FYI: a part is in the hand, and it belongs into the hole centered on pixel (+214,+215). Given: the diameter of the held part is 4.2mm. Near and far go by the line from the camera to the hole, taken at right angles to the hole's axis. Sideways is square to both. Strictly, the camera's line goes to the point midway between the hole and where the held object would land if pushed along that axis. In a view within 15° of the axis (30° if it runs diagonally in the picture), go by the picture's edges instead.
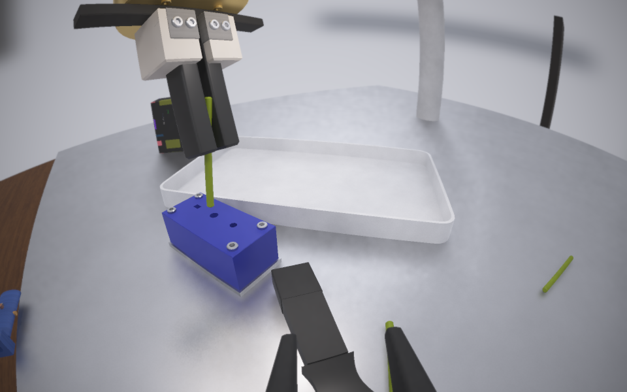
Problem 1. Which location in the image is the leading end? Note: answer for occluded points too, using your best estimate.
(210, 206)

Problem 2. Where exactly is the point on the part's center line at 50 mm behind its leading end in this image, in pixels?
(207, 116)

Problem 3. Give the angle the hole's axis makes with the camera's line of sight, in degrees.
59 degrees

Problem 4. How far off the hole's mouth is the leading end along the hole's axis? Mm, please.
14.4 mm

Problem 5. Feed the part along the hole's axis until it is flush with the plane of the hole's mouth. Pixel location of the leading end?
(214, 227)

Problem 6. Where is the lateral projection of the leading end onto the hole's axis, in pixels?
(210, 195)

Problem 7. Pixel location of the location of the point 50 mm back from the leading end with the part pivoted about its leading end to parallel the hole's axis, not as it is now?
(196, 119)

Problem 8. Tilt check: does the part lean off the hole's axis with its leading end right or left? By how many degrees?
left, 7 degrees

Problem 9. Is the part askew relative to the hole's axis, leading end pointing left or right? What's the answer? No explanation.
left

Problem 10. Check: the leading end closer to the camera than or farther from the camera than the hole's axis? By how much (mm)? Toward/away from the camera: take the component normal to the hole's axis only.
closer, 13.9 mm

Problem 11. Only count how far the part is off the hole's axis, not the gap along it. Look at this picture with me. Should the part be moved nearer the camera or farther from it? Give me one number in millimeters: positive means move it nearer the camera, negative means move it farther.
-13.9 mm

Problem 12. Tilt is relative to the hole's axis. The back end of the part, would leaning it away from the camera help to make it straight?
No

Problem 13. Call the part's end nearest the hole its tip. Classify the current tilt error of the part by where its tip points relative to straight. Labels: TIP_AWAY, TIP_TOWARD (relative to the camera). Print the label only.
TIP_TOWARD
